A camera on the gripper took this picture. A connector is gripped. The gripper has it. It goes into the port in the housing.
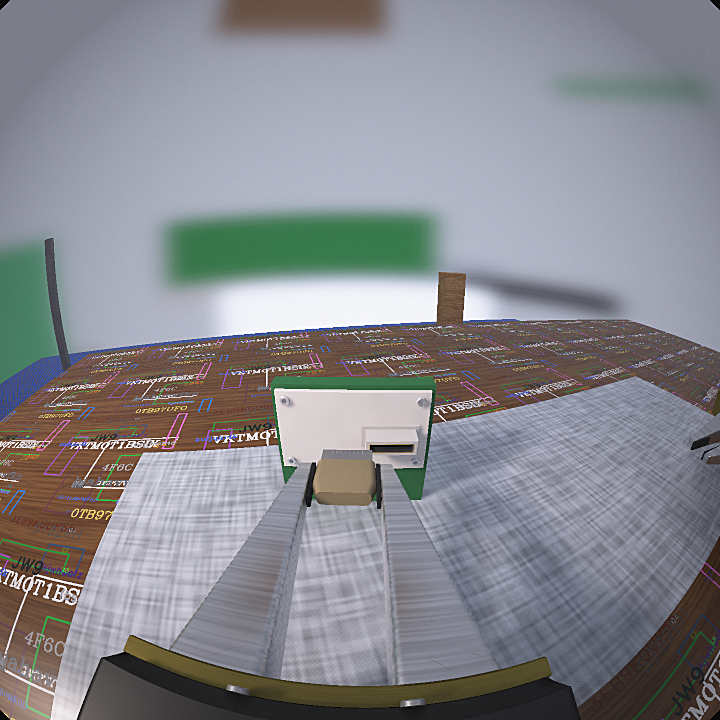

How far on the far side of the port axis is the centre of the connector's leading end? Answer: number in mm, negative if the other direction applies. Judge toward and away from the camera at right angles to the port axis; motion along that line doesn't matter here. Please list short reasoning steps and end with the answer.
Leading end at (347, 453), port at (391, 448)
Gap along the axis ≈ 17.6 mm
Pushed straight in, it lands at (349, 433)
Its miss has a component of 17.2 px nearer to the camera
Scale that way ≈ 1.61 px/mm
Offset = 17.2 / 1.61 = 10.7 mm
So: -10.7
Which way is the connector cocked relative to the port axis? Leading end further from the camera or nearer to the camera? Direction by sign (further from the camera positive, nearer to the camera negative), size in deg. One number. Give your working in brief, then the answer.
If it were straight, the connector would be seen about 36° from end-on
It's seen about 33° from end-on
Its back end leans 36 - 33 = 3° nearer to the camera, so its leading end points further from the camera
So: 3
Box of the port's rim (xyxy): [369, 444, 413, 452]
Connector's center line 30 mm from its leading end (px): (343, 495)
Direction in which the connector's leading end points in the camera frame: [0.02, -0.27, 0.96]
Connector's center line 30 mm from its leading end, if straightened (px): (344, 499)
